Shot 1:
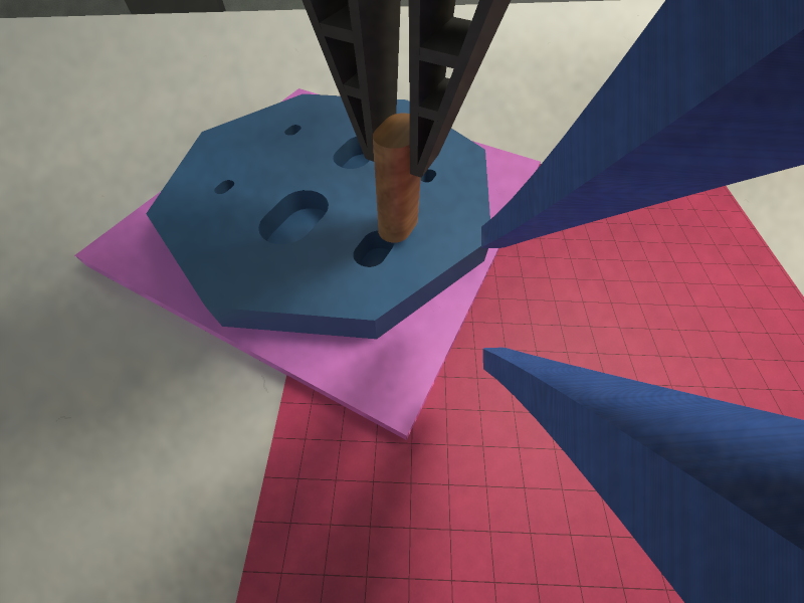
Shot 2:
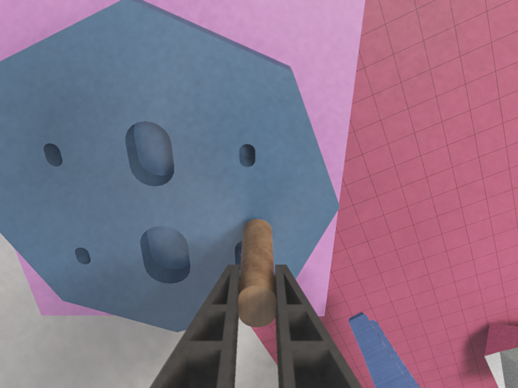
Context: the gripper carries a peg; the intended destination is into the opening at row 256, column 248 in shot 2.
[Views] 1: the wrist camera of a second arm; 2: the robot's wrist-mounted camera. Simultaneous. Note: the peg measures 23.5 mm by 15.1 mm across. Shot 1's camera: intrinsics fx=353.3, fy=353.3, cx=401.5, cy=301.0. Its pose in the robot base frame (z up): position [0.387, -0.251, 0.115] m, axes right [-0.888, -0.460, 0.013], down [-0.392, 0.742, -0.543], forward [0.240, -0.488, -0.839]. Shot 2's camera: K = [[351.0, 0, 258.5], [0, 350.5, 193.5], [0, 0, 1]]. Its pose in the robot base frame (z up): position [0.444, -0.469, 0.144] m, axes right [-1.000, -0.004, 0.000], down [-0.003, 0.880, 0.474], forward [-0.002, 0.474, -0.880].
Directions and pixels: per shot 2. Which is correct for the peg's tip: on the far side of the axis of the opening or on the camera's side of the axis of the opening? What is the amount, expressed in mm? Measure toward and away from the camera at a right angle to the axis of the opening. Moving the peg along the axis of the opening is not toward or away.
camera's side, 16 mm
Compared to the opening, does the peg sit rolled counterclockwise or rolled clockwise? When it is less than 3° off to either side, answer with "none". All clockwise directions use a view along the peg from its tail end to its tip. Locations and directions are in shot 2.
none
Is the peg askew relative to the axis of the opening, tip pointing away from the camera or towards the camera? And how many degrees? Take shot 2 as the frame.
0°
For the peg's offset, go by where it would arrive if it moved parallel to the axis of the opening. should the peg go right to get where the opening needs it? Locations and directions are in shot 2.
no
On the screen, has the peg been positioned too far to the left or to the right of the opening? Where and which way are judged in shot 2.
It has been positioned too far to the right.
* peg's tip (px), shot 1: (398, 225)
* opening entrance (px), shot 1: (374, 248)
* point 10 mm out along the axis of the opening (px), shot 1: (372, 233)
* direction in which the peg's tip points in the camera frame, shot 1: [-0.01, 0.54, 0.84]
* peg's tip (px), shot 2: (257, 237)
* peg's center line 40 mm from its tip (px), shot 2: (257, 292)
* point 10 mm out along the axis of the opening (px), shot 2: (248, 268)
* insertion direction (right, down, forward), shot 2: [0.00, -0.47, 0.88]
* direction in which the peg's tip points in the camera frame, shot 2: [0.00, -0.47, 0.88]
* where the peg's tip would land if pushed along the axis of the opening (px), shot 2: (257, 233)
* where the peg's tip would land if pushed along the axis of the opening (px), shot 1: (398, 230)
